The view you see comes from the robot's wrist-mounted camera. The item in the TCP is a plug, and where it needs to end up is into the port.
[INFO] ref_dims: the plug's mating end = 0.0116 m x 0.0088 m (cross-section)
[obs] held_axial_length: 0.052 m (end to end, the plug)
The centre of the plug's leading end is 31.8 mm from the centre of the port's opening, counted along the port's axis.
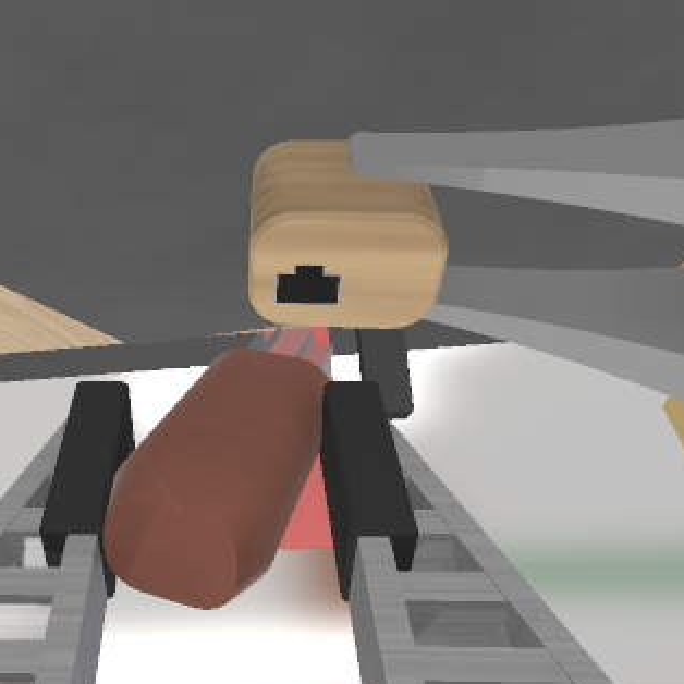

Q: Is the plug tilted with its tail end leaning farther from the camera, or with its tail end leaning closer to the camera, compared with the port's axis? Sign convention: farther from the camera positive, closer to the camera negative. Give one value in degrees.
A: -21

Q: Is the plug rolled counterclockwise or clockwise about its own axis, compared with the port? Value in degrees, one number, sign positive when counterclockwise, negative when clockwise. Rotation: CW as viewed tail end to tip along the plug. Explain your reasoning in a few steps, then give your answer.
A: Across its tip, its midline runs from [259, 350] to [331, 363]
Matched to the port, that would run from [259, 350] to [331, 363]
So it's rolled about 0°
=> 0

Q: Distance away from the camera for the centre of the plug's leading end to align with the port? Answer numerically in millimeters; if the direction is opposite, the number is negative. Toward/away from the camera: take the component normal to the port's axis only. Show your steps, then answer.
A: Tip at [294, 356], port at [307, 289]
Gap along the axis ≈ 31.8 mm
Pushed straight in, it lands at [291, 244]
Its miss has a component of 45.8 px closer to the camera
Scale that way ≈ 4.22 px/mm
Offset = 45.8 / 4.22 = 10.9 mm
=> 10.9

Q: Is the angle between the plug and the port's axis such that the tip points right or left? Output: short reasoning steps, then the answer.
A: Tip at [294, 356]
50 mm back along its center line: [175, 544]
If it were straight, that would be at [305, 680]
The difference has a component of 116.2 px left
At about 10.01 px/mm, that's 116.2 / 10.01 = 11.6 mm
Its tail end leans asin(11.6 / 50) = 13° that way, so its tip points right
=> Right

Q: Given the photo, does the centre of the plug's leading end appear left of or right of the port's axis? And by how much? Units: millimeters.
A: 2.8 mm left

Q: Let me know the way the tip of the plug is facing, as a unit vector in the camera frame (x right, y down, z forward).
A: [0.36, -0.32, 0.88]
